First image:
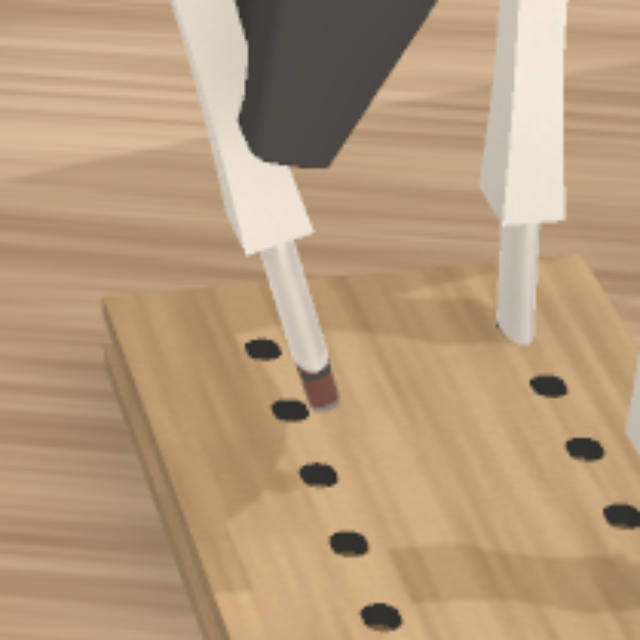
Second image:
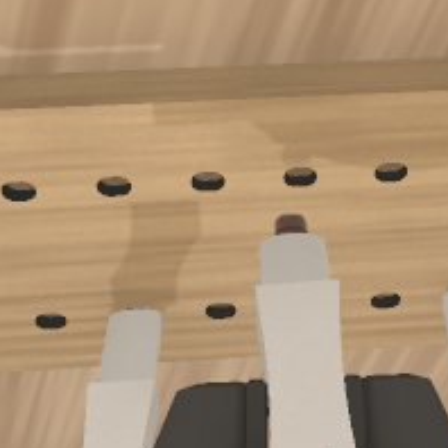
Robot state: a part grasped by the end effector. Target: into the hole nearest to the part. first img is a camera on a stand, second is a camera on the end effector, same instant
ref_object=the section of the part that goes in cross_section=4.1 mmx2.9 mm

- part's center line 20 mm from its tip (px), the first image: [266, 212]
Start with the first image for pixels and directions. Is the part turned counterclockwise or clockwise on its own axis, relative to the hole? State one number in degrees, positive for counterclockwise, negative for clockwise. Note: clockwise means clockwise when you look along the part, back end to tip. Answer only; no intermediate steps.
0
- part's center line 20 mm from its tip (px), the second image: [298, 313]
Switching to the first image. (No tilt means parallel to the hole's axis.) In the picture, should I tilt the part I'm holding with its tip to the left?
Yes
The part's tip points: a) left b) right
b
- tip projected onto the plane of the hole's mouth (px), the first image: [322, 484]
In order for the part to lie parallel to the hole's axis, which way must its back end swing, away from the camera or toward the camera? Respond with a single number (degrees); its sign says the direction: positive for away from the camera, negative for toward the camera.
2
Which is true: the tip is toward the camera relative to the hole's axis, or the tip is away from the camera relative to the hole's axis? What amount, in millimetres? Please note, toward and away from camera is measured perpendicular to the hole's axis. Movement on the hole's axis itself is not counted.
1.6 mm toward
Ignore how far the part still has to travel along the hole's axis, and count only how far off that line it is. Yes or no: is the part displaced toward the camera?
Yes
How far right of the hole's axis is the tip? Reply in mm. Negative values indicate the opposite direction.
0.4
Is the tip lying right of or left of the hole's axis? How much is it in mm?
0.4 mm right
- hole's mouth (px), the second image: [300, 177]
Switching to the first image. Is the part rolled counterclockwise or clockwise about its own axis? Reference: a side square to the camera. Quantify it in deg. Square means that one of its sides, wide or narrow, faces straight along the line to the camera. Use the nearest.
Unclear from this view: somewhere between 14° clockwise and 18° counterclockwise. A closer look or another angle would help.
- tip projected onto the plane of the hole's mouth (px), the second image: [288, 177]
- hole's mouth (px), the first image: [318, 475]
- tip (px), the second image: [290, 223]
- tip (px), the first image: [324, 401]
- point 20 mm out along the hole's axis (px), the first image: [322, 282]
